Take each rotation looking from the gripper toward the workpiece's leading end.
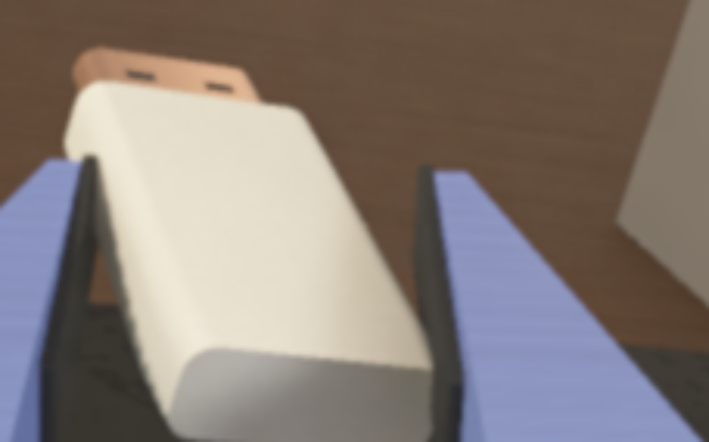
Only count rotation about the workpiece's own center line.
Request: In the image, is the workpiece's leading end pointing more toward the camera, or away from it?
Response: Away
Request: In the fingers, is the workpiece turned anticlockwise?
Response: No
